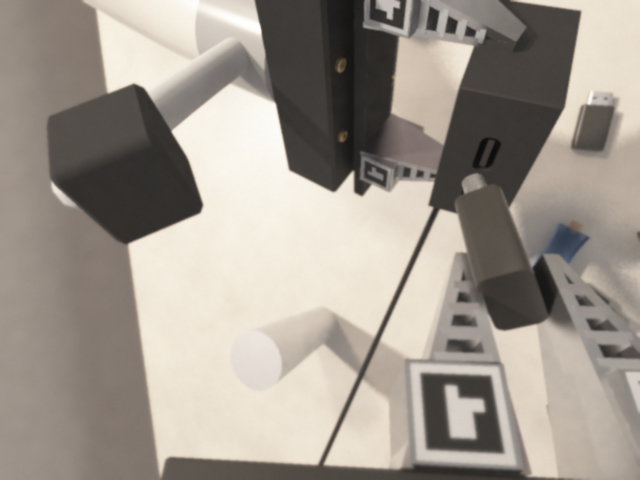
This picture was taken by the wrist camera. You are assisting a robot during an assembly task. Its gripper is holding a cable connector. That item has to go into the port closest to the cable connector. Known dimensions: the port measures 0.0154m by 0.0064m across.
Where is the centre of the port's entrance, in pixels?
(486, 155)
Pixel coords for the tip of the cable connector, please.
(478, 194)
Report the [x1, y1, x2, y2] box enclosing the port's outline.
[472, 137, 501, 171]
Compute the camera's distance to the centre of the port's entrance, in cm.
14.6 cm
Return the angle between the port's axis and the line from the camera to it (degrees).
45
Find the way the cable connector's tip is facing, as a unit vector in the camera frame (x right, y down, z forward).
[0.08, -0.68, 0.73]
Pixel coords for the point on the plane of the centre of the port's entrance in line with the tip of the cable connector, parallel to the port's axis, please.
(493, 139)
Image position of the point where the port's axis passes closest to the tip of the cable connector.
(471, 208)
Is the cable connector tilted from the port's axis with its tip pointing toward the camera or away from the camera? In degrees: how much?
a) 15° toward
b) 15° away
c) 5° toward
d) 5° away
b
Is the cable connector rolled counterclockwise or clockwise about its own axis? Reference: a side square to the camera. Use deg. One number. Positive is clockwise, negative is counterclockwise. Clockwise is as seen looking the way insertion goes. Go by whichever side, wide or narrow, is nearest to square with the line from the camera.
-3
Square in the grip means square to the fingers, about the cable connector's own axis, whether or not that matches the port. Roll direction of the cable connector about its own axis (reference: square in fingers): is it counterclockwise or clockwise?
Counterclockwise
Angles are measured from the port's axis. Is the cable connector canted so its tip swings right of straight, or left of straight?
Left
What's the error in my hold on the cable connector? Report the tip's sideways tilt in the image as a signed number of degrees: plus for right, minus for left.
-19°
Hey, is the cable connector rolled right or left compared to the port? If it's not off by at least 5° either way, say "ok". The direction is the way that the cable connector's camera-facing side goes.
Left
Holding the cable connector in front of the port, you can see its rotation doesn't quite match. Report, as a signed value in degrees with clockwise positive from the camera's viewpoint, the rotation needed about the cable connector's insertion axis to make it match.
+30 degrees
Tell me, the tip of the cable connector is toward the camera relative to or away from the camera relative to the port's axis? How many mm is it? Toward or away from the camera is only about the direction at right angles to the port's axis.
7.2 mm toward
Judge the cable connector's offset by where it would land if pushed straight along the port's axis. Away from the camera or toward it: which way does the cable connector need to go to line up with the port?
away
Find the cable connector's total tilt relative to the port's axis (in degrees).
24
